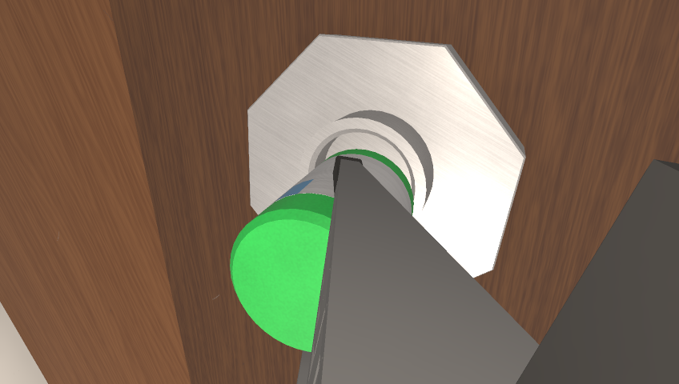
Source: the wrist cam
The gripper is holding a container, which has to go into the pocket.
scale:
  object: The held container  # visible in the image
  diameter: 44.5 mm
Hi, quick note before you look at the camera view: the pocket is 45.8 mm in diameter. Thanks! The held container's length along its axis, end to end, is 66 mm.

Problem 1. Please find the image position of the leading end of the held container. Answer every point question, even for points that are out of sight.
(360, 199)
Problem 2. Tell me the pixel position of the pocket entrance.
(358, 184)
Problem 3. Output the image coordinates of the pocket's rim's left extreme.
(312, 177)
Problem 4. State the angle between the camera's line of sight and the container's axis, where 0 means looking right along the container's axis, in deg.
25
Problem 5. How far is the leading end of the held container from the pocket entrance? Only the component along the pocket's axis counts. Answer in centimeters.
0.88 cm
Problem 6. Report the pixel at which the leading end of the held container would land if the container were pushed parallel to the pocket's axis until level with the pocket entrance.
(367, 192)
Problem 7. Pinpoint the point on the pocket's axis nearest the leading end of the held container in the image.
(351, 191)
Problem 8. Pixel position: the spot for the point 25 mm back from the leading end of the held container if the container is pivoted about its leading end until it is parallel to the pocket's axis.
(337, 225)
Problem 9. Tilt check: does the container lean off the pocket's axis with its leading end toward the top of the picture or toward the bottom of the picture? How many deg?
2° down
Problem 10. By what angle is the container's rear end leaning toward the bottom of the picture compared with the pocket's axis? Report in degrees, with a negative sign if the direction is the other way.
-2
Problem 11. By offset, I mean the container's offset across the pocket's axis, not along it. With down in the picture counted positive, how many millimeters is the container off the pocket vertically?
3.0 mm
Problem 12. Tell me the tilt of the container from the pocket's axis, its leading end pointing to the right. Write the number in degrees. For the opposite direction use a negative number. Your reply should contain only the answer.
-6
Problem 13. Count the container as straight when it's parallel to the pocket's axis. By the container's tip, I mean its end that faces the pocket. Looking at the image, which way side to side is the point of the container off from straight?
Left
